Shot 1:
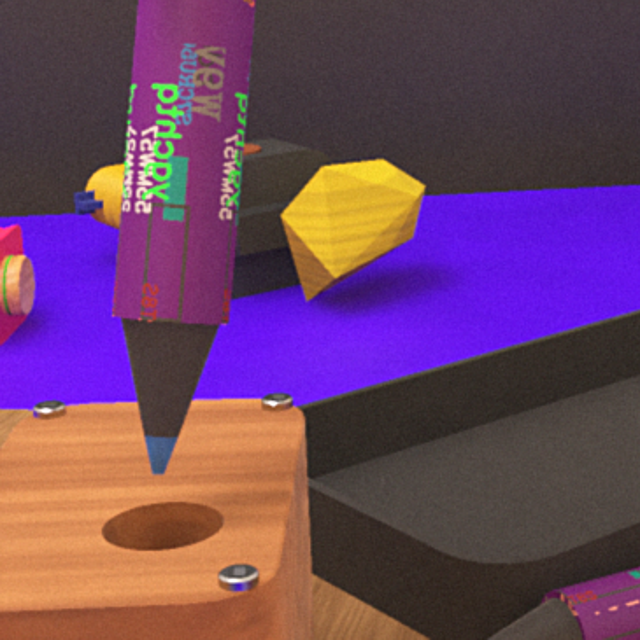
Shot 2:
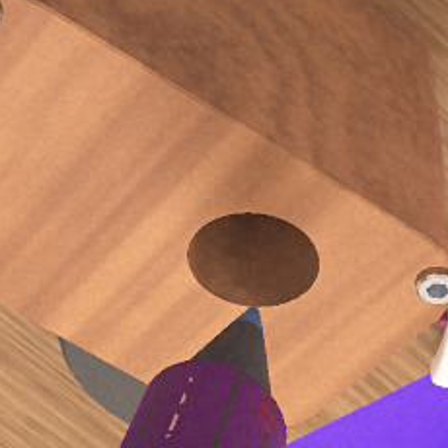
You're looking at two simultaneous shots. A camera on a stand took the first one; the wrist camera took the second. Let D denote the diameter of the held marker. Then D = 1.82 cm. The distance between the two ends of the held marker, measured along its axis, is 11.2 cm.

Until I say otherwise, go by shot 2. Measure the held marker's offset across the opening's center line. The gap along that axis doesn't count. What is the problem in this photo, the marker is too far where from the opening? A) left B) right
B
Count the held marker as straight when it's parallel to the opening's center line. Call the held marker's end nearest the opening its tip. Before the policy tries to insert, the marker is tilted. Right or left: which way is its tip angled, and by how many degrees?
Right, 9 degrees
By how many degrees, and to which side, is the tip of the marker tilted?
9° to the right
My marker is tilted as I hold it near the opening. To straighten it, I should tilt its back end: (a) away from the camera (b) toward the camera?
a
